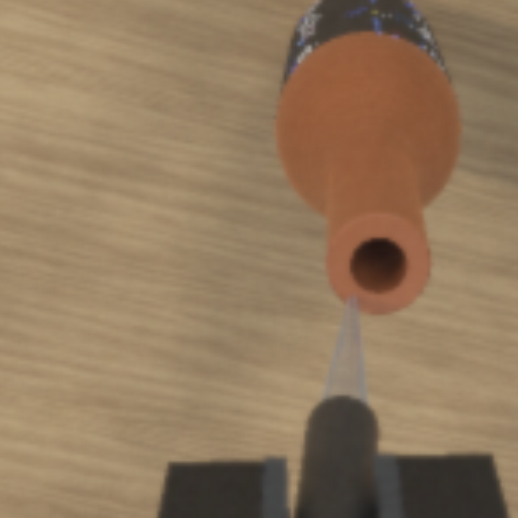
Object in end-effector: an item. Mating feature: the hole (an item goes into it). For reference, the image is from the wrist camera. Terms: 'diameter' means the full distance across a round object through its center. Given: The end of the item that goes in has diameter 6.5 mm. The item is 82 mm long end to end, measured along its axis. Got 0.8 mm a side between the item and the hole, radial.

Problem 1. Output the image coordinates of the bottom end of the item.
(352, 299)
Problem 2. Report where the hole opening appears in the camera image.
(378, 265)
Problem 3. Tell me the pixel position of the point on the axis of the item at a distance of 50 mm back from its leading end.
(340, 449)
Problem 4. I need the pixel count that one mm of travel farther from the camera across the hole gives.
6.9
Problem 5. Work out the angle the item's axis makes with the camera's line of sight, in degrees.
19°
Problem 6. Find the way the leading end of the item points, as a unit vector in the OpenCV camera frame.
[0.02, -0.45, 0.89]
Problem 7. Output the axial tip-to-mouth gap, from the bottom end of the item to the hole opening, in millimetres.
0.2 mm
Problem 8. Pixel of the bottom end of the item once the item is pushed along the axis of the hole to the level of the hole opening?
(352, 299)
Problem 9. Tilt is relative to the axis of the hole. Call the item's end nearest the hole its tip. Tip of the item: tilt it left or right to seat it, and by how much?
Left by 2°
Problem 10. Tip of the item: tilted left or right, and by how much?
Right by 2°
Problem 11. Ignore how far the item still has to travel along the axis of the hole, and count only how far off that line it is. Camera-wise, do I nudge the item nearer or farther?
nearer
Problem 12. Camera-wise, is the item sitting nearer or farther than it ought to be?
farther
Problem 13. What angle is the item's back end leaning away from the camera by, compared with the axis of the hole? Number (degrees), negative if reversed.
-1
